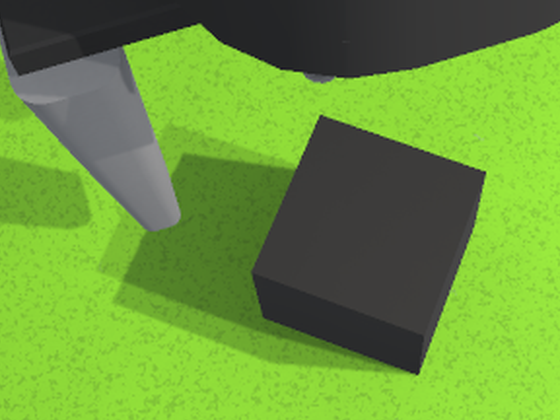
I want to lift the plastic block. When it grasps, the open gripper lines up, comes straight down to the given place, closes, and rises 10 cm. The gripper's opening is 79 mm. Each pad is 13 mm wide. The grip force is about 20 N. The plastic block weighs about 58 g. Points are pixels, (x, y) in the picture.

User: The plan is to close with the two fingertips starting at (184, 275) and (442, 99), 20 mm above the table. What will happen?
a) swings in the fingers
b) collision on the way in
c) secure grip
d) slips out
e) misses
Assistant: d
